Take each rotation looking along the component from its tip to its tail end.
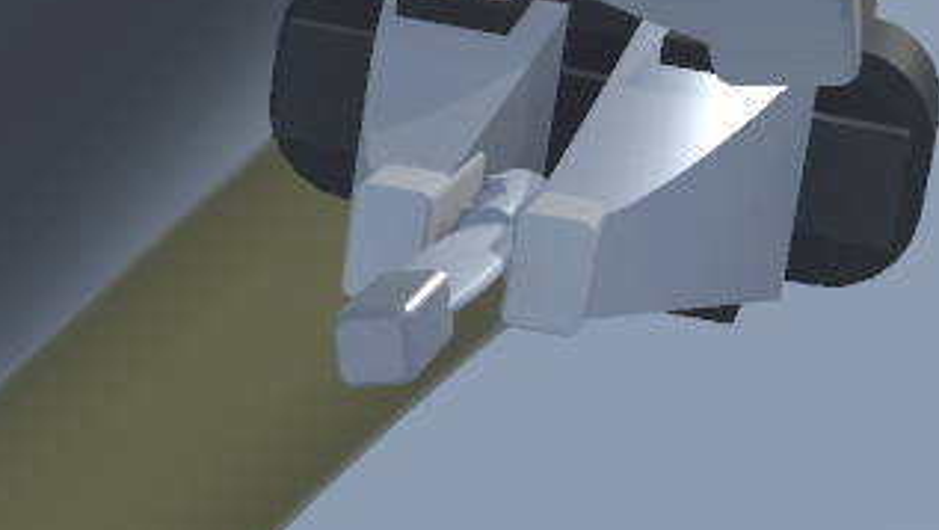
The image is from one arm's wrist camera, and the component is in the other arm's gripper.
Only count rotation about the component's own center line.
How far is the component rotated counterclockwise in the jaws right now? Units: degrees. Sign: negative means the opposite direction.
+14
